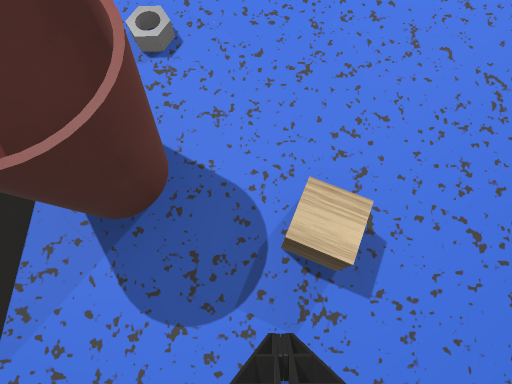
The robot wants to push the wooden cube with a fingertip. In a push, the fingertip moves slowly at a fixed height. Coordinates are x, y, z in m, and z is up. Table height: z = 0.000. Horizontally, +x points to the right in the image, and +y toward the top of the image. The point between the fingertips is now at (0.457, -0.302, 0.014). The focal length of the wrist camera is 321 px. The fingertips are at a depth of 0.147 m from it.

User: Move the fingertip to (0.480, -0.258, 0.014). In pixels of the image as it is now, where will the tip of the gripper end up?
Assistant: (324, 249)

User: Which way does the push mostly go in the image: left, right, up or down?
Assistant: up

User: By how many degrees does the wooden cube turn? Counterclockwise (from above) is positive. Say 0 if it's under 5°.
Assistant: 18
